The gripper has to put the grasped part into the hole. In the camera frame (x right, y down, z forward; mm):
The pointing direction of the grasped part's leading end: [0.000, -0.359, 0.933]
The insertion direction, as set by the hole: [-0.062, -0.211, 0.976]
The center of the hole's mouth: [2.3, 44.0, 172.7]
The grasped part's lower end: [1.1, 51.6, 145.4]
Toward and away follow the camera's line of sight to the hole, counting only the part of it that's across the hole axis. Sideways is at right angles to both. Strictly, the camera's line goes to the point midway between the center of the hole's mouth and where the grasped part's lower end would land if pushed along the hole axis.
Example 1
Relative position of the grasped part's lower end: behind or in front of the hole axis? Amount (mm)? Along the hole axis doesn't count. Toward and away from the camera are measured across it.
Behind, 1.3 mm

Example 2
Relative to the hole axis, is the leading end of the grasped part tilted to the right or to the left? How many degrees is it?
Right, 5°

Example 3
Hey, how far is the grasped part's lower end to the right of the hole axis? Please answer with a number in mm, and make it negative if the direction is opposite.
-3.1

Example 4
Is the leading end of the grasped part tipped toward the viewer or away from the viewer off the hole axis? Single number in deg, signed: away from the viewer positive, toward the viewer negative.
-8
